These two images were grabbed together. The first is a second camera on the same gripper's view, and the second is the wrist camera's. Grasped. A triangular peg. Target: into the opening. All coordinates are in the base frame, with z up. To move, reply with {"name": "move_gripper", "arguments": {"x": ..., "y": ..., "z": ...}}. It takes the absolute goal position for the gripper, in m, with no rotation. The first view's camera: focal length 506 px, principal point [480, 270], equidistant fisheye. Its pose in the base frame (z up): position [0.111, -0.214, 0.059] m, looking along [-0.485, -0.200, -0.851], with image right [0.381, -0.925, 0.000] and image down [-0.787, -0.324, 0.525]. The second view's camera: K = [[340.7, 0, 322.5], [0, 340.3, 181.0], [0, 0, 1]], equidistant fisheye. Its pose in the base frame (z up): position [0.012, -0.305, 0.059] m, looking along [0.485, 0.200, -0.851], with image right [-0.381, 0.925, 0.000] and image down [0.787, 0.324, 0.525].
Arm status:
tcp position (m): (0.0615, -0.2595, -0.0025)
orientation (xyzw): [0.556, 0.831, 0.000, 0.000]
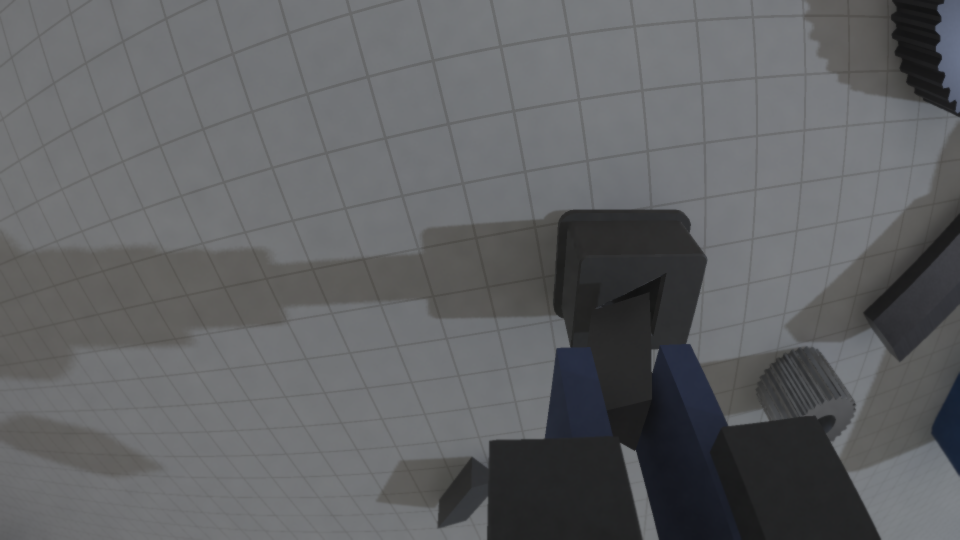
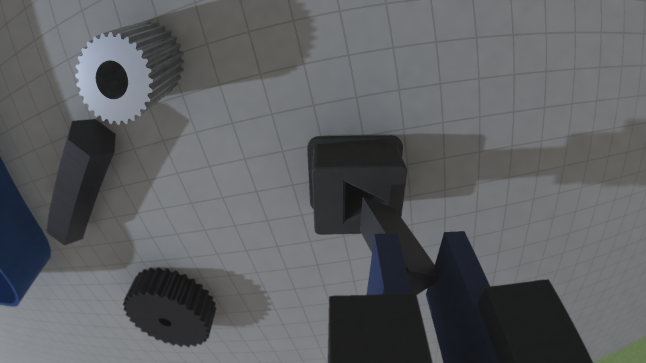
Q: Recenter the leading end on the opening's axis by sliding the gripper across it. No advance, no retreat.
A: {"name": "move_gripper", "arguments": {"x": 0.0624, "y": -0.2634, "z": -0.0025}}
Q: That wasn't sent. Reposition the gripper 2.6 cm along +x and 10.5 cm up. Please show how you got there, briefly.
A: Now at (0.0615, -0.2595, -0.0025)
Move by (0.0260, 0.0000, 0.1050)
x: 0.0615 + 0.0260 = 0.0875
y: -0.2595 + 0.0000 = -0.2595
z: -0.0025 + 0.1050 = 0.1025
Answer: {"name": "move_gripper", "arguments": {"x": 0.0875, "y": -0.2595, "z": 0.1025}}
